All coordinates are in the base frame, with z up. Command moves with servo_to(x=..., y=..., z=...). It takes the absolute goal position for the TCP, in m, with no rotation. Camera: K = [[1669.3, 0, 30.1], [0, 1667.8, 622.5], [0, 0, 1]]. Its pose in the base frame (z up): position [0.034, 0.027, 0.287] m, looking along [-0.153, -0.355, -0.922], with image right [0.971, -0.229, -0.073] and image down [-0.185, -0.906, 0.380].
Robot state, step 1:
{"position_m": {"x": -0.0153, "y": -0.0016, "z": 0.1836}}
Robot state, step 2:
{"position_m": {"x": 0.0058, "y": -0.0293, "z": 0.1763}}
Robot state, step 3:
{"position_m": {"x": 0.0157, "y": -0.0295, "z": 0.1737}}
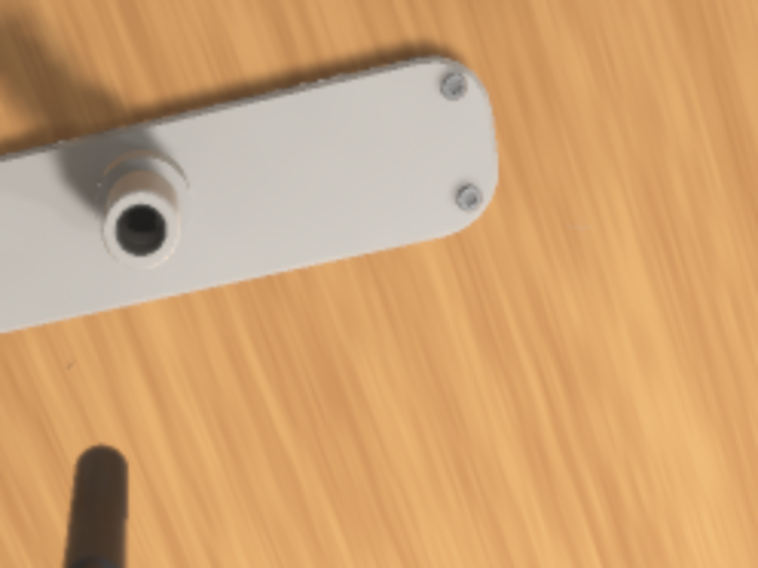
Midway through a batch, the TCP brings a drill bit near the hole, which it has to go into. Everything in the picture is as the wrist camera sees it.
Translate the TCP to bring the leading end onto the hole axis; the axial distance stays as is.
servo_to(x=0.0232, y=-0.0123, z=0.1737)
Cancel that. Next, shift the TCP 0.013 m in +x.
servo_to(x=0.0287, y=-0.0295, z=0.1737)
